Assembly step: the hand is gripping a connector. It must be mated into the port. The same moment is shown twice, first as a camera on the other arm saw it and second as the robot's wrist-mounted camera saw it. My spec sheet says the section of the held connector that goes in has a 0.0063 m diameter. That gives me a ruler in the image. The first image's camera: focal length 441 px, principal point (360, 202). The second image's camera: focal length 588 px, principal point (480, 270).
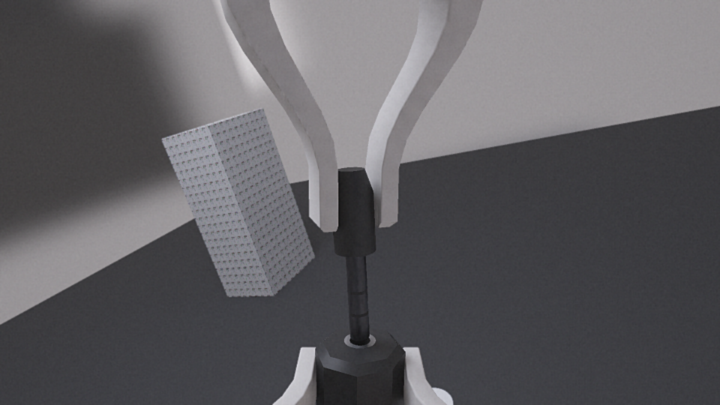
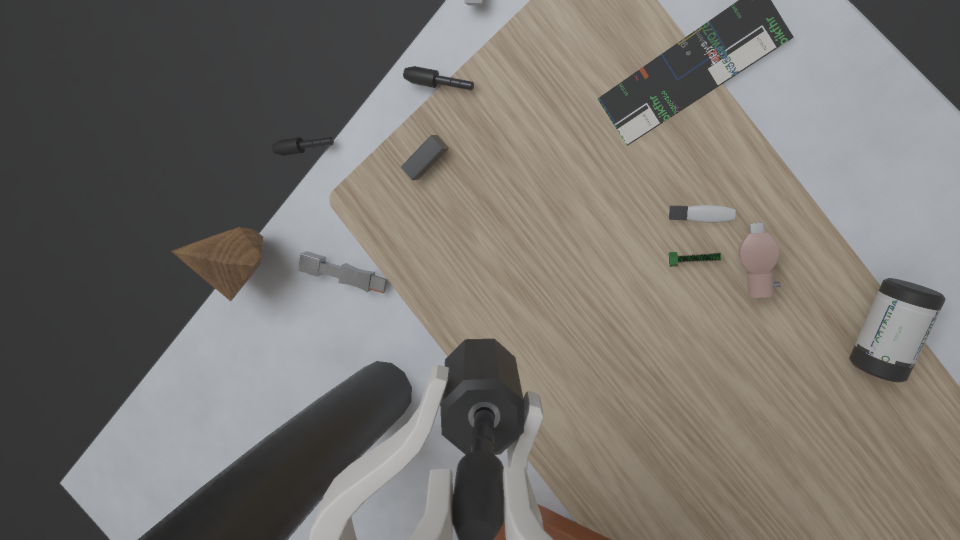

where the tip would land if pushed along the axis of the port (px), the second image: (484, 416)
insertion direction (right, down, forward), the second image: [-0.02, -0.24, 0.97]
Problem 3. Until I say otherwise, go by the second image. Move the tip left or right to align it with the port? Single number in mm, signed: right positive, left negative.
0.0
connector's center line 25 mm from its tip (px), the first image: (356, 265)
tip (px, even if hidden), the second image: (484, 417)
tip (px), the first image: (360, 338)
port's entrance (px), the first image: (359, 340)
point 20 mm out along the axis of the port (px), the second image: (485, 450)
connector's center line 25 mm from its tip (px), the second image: (481, 461)
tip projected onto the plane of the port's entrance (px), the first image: (360, 340)
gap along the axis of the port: 0.7 mm
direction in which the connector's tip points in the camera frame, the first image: [0.05, 0.97, 0.22]
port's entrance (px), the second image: (484, 416)
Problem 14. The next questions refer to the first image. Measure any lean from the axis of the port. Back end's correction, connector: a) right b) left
a
